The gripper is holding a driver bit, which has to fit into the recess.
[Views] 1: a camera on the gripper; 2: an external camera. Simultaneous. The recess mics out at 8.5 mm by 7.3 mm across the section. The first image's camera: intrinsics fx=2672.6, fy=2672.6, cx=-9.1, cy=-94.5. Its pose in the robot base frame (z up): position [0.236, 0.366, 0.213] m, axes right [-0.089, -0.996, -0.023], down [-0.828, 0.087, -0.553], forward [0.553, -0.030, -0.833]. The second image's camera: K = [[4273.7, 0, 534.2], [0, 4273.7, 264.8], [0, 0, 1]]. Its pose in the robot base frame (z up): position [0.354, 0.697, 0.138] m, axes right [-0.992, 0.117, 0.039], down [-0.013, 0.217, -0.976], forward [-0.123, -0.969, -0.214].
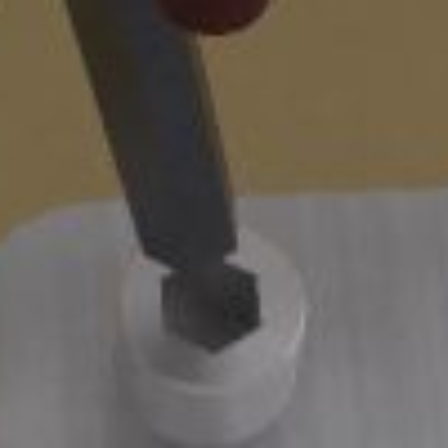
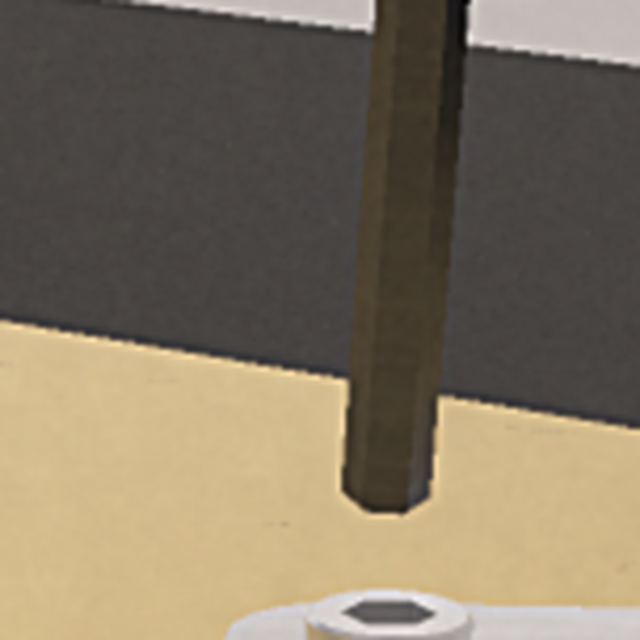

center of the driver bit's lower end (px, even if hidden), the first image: [190, 230]
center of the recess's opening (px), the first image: [210, 302]
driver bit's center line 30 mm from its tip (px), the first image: [137, 33]
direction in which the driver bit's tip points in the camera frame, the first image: [0.17, 0.51, 0.84]
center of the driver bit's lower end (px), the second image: [385, 499]
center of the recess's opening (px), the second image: [389, 612]
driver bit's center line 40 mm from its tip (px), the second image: [418, 53]
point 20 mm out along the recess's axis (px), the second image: [397, 387]
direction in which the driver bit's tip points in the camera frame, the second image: [-0.08, 0.93, 0.36]
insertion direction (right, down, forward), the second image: [-0.04, 0.98, 0.21]
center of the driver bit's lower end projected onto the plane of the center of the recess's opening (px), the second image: [381, 619]
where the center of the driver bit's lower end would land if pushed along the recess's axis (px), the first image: [184, 294]

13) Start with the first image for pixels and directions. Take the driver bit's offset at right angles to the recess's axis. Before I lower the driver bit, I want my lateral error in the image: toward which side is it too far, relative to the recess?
The left.

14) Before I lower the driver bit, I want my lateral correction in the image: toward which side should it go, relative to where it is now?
The right.

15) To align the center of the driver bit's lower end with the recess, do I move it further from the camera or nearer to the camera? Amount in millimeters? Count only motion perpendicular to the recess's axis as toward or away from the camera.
nearer, 0.5 mm

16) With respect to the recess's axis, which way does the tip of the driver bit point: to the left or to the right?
right

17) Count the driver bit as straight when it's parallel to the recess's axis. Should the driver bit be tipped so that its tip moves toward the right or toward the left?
Its tip should move toward the left.

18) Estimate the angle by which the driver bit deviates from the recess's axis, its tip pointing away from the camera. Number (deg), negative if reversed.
3.3

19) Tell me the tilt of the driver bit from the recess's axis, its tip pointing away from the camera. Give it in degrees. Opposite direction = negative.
3.3

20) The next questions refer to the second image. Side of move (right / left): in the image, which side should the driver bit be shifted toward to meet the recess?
Right
